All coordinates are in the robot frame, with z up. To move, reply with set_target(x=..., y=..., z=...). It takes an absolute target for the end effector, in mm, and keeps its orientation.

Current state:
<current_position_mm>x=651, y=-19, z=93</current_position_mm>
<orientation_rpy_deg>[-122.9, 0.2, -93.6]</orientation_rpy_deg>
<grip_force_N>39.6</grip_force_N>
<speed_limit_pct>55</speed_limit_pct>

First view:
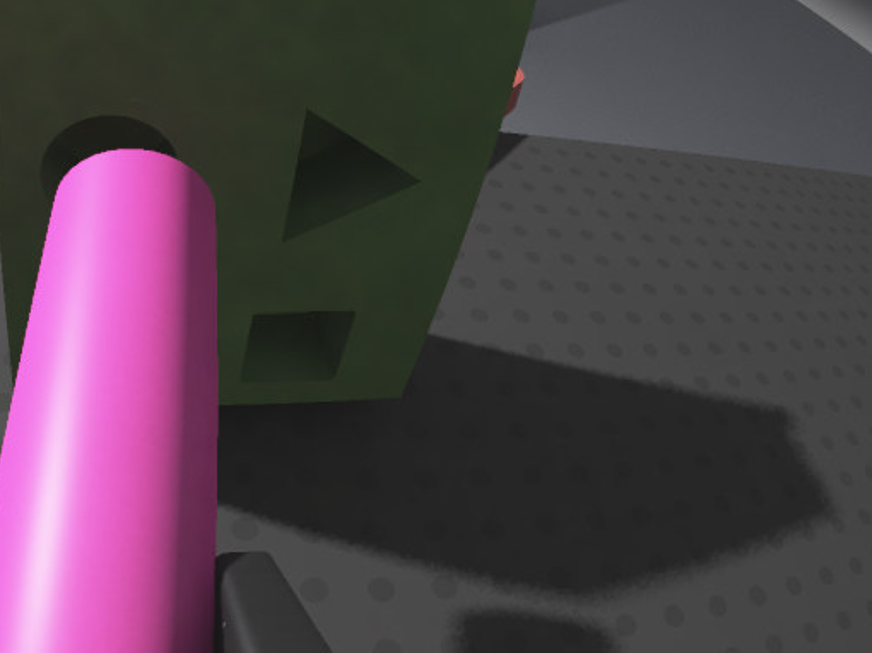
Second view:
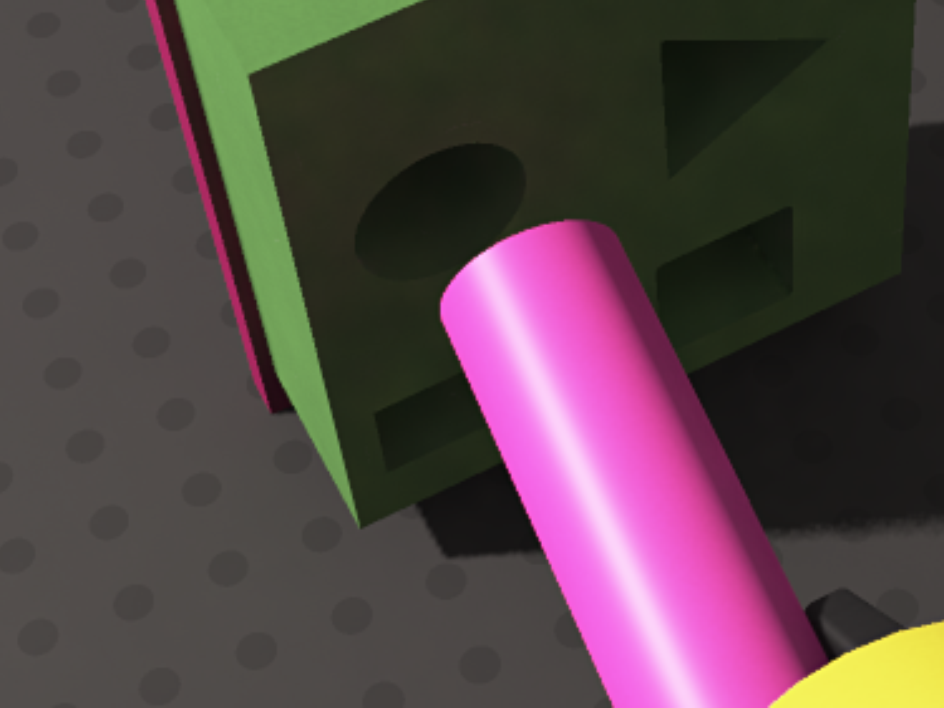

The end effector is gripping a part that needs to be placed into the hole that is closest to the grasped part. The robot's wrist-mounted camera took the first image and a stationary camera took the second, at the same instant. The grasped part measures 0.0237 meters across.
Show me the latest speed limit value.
55%
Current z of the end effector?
93
